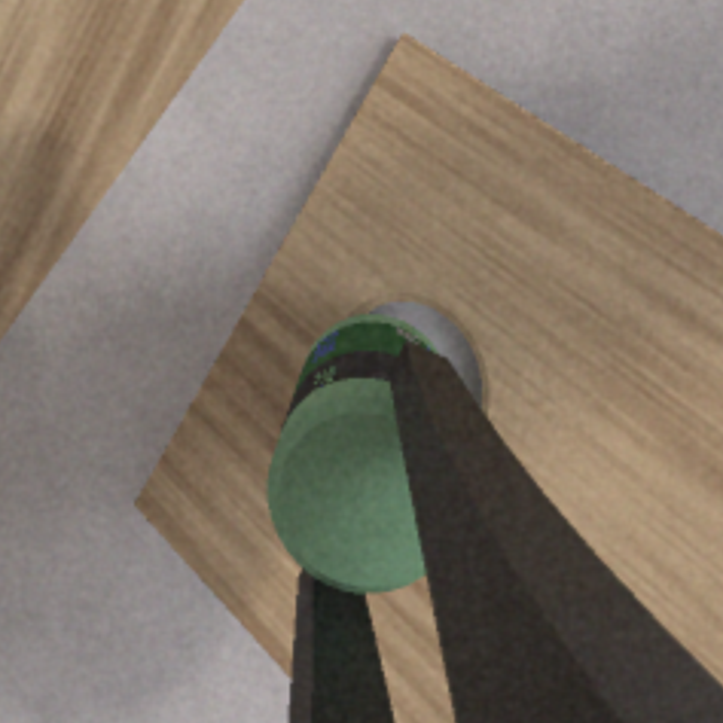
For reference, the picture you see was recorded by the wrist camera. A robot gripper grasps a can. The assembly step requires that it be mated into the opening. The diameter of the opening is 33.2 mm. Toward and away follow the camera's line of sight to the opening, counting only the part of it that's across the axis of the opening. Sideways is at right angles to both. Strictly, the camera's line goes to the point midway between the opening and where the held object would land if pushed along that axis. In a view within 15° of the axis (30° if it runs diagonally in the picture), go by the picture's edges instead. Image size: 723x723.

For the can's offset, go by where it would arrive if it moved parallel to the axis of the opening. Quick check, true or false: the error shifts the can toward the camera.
False

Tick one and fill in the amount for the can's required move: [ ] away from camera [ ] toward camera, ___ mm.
Toward camera, 2.1 mm

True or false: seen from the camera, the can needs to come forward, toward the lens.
True

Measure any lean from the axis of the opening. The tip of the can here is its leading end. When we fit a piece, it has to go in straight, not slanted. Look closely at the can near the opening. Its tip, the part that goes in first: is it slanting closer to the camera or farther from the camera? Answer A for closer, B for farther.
B

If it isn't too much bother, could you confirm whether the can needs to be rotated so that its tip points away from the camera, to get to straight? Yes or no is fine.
No

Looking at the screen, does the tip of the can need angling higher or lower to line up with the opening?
Lower

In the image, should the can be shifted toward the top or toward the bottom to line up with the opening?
Toward the bottom

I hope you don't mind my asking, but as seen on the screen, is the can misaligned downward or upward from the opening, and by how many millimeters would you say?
Upward, 1.6 mm

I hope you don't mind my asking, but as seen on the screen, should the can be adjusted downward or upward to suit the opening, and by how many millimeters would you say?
Downward, 1.6 mm
